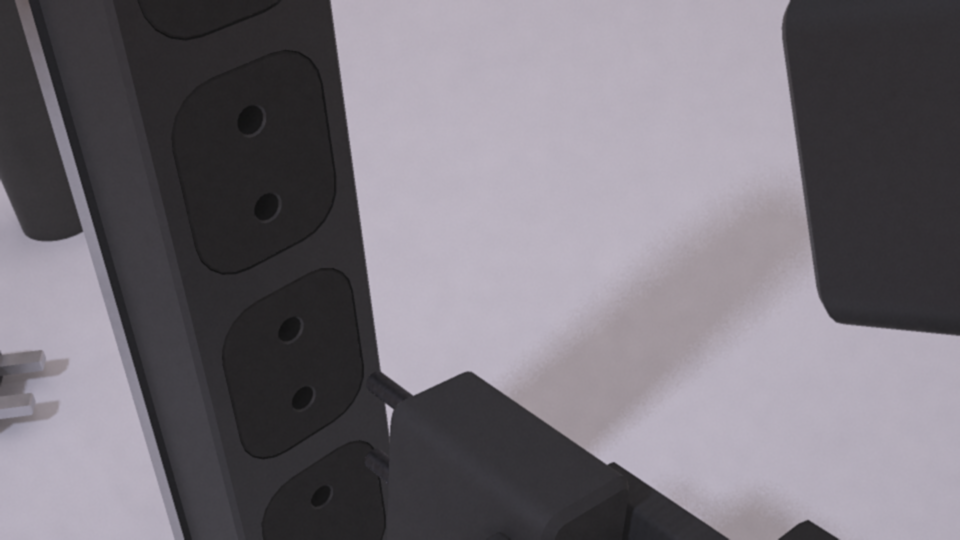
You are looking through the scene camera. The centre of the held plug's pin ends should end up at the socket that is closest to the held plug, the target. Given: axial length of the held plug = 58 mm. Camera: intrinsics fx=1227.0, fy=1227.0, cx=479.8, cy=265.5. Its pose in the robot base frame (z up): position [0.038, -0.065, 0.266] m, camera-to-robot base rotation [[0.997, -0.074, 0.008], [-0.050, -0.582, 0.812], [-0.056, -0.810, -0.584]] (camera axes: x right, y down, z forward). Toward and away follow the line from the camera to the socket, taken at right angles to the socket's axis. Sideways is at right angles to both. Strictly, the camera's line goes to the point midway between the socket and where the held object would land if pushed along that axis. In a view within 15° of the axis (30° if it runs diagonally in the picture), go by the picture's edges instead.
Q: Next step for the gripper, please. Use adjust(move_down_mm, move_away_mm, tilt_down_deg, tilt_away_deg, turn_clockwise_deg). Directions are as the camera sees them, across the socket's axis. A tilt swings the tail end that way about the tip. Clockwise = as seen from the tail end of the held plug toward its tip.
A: adjust(0.4, 0.1, -1, 1, -9)
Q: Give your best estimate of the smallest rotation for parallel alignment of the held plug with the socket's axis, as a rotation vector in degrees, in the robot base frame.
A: [0, 0, 1]
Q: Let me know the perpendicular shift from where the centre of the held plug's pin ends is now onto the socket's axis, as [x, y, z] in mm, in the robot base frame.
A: [-0.2, -0.2, -0.3]
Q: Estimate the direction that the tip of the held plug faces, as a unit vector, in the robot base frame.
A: [-0.63, 0.77, 0.00]
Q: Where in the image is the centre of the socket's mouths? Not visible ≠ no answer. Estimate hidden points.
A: [297, 365]
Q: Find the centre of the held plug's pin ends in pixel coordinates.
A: [372, 419]
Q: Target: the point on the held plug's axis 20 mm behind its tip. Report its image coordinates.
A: [437, 469]
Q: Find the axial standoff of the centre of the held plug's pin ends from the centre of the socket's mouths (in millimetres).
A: 24.8
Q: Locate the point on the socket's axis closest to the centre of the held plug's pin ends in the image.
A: [371, 420]
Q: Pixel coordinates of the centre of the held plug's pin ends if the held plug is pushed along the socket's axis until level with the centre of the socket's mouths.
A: [298, 363]
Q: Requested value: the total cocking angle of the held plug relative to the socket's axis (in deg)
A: 1.2
